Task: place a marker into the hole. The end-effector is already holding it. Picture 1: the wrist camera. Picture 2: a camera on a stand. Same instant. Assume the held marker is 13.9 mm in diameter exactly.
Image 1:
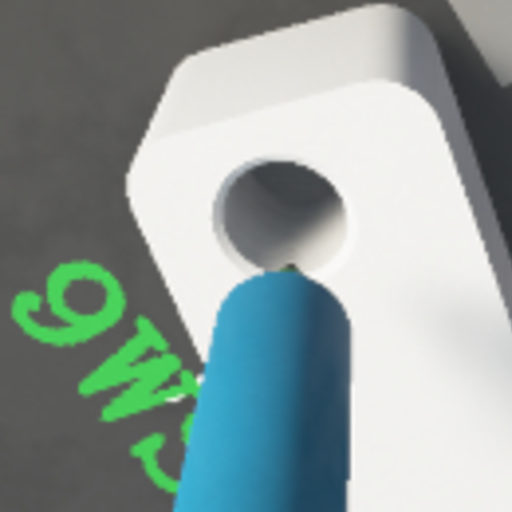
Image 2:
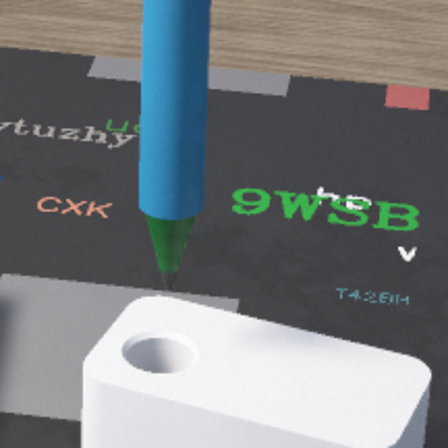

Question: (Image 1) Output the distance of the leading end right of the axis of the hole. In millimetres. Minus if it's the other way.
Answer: +1.6

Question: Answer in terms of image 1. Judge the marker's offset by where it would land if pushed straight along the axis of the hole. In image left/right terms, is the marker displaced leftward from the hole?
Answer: No

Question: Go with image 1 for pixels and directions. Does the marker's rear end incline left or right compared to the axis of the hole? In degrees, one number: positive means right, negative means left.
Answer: +1

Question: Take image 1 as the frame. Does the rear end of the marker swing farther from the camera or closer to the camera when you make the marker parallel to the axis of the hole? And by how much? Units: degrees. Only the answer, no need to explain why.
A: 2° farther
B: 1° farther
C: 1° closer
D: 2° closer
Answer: A

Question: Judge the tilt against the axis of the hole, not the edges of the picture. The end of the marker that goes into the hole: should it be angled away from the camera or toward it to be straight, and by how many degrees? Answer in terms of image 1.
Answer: Toward the camera, 2°
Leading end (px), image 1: (291, 269)
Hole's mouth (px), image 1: (285, 222)
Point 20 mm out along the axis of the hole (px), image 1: (274, 281)
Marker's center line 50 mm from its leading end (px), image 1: (270, 449)
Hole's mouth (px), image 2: (160, 351)
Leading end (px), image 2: (168, 289)
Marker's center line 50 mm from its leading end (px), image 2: (174, 78)
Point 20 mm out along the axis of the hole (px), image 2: (163, 273)
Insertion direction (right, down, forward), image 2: [-0.04, 0.89, 0.45]
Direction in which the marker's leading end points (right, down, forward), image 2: [-0.03, 0.91, 0.42]
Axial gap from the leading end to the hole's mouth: 15.4 mm
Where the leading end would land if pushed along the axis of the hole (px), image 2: (165, 349)
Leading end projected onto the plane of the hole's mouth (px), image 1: (298, 224)

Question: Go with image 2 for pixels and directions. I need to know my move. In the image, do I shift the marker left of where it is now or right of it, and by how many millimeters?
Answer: Left of it, 1.2 mm
